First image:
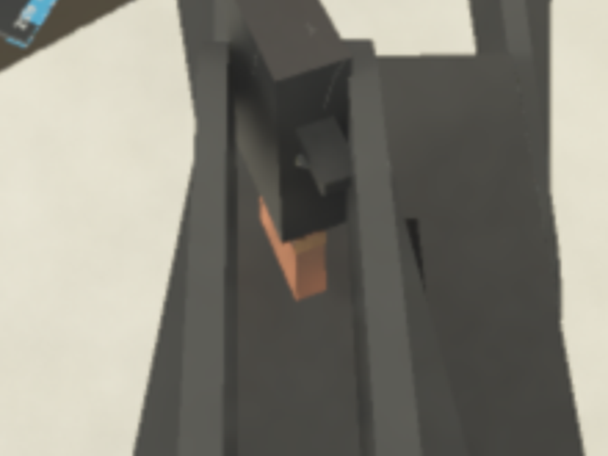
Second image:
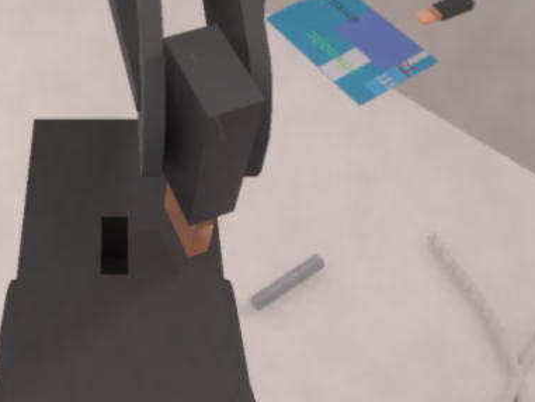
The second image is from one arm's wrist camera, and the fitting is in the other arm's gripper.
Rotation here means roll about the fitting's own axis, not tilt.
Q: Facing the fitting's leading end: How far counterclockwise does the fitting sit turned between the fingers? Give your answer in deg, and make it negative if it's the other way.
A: -21
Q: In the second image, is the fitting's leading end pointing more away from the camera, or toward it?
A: Away
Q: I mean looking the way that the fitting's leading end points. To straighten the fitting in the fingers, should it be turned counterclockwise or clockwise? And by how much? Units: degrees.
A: Clockwise, 21°
